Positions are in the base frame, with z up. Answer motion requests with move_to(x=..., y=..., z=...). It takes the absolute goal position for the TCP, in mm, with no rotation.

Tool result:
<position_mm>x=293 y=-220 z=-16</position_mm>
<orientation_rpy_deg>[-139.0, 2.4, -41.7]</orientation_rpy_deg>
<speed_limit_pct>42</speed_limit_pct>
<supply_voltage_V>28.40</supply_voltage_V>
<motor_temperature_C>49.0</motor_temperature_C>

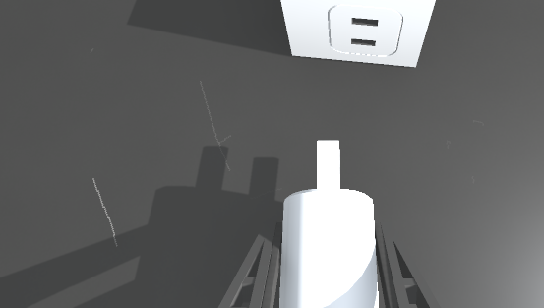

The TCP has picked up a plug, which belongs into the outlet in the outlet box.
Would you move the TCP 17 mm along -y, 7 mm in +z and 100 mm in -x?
move_to(x=193, y=-237, z=-9)
